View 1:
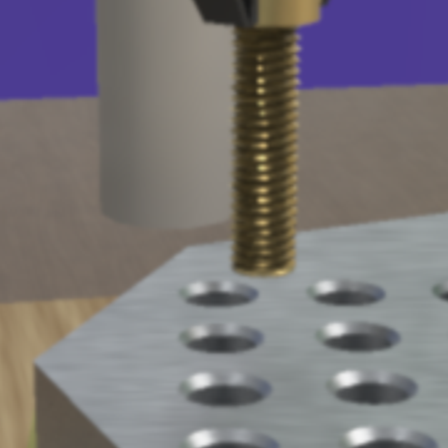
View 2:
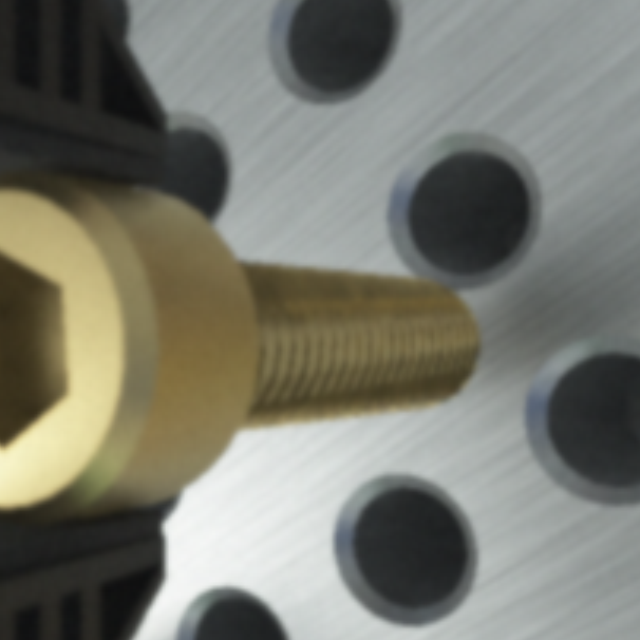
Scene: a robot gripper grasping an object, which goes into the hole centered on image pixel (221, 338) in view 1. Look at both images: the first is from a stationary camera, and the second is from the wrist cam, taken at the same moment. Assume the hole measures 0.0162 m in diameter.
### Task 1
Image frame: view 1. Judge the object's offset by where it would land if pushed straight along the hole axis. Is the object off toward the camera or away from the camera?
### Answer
away from the camera
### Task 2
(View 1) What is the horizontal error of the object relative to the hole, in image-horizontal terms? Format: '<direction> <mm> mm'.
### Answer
right 9.6 mm
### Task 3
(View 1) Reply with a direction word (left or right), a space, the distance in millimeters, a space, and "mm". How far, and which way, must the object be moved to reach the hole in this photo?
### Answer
left 9.6 mm
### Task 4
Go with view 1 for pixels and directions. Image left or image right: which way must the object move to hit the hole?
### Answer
Image left
